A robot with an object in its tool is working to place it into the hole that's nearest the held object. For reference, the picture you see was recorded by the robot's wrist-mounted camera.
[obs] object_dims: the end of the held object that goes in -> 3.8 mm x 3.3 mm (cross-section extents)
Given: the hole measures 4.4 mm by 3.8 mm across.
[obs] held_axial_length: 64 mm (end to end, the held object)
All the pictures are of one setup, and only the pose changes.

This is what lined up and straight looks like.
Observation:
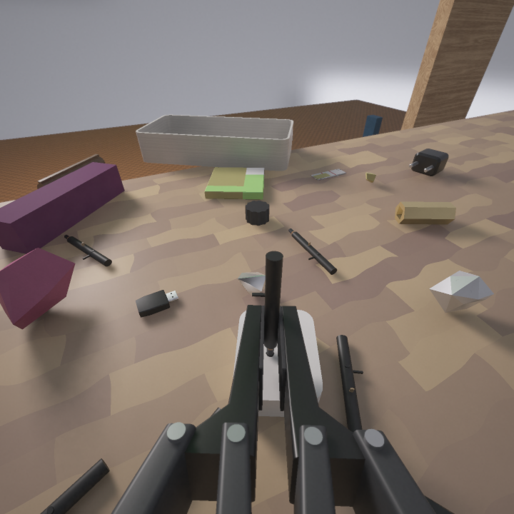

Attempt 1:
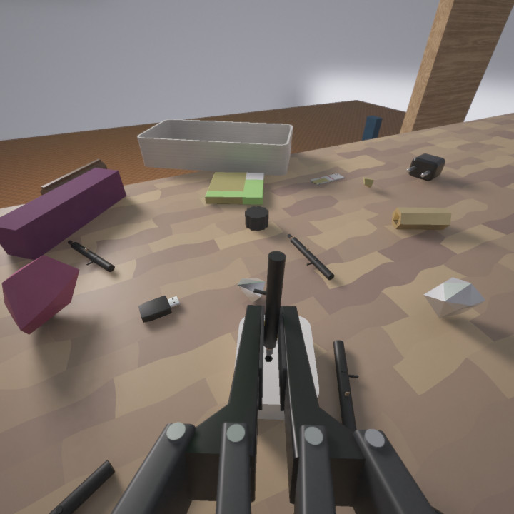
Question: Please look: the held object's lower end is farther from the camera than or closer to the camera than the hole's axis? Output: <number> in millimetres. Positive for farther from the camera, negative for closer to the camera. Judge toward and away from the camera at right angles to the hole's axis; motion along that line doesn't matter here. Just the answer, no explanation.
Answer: -1
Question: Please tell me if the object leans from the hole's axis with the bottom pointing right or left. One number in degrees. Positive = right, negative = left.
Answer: -1
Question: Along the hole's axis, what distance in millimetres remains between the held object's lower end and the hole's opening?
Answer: 7 mm

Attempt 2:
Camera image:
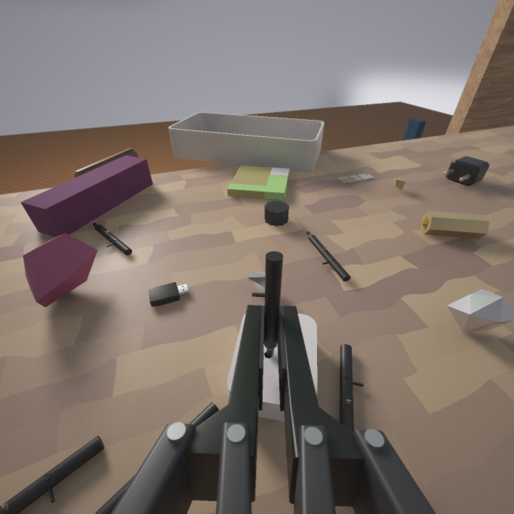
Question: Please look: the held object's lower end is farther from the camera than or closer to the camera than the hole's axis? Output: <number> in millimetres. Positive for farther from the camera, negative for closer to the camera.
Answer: 1
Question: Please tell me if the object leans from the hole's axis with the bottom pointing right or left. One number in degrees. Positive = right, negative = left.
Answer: 0
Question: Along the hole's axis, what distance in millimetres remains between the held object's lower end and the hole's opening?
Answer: 1 mm

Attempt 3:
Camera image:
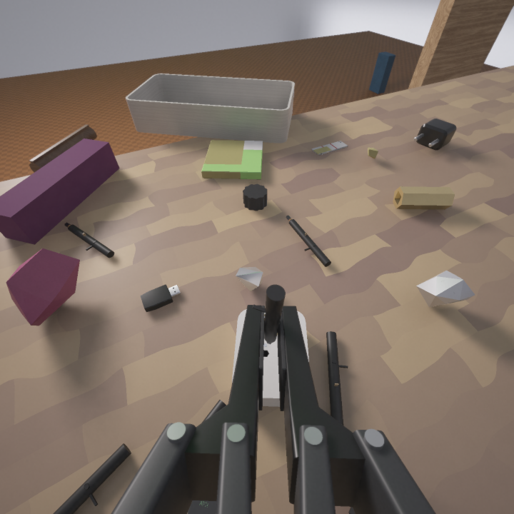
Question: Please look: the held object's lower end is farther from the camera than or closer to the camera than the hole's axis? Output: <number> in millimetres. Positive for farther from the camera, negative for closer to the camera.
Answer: 1
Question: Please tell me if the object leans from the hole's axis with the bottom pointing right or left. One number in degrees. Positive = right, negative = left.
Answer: -1
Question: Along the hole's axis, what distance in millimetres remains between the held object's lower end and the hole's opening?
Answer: 16 mm

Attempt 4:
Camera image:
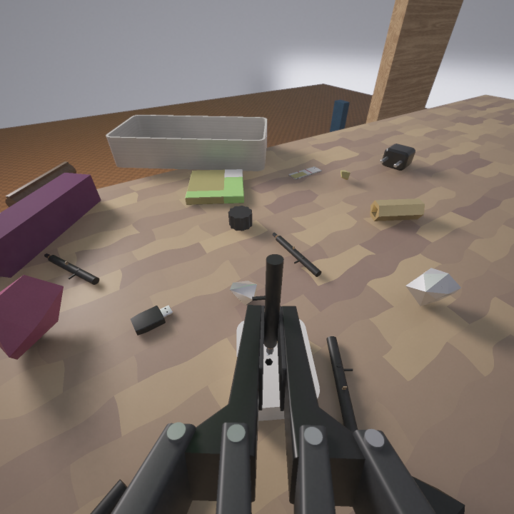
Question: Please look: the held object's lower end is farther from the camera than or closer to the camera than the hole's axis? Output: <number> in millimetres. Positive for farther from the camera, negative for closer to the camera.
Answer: -2
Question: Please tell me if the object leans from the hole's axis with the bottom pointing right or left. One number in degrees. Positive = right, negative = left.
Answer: 0
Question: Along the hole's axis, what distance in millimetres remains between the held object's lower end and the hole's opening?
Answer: 14 mm

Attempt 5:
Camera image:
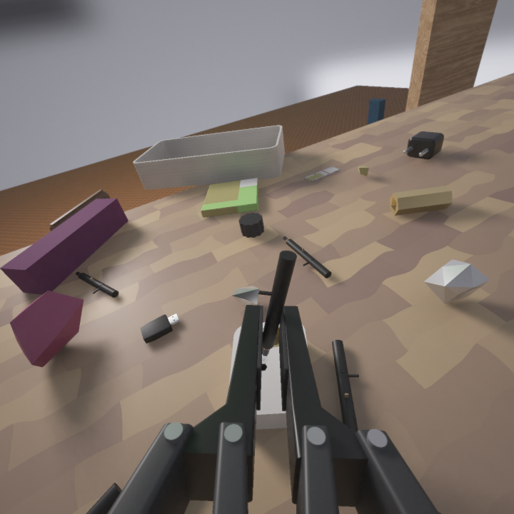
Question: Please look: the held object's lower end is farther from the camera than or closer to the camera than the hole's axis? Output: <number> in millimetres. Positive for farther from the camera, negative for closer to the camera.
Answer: 1
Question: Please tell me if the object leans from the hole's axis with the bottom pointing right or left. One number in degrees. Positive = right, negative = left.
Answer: -16
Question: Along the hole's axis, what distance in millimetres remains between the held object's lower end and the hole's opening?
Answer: 10 mm

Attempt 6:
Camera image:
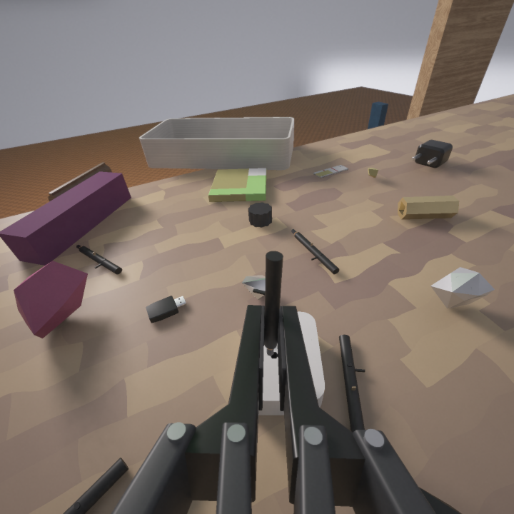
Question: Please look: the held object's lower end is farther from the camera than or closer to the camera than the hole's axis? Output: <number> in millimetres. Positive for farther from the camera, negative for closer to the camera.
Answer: -3
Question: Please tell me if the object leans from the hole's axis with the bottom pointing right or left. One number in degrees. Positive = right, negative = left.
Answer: -3
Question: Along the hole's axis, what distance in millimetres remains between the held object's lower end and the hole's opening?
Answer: 7 mm

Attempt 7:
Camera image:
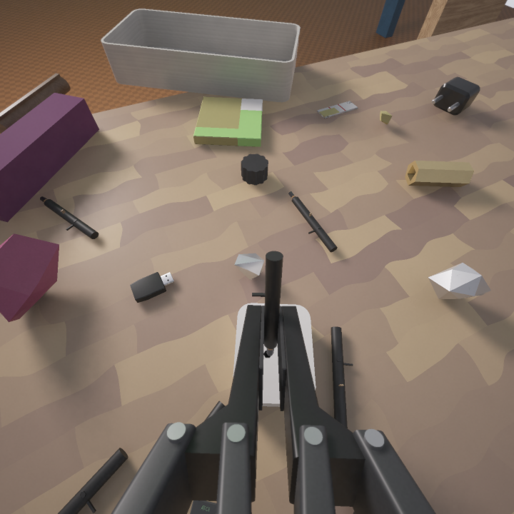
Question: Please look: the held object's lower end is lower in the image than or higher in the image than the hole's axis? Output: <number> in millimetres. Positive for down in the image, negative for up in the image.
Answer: 1
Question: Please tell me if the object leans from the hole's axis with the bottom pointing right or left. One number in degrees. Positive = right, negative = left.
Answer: 2
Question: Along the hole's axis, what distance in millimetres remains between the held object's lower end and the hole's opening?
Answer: Hard to tell when looking along the axis: about 0 to 12 mm. A look from the side would help.
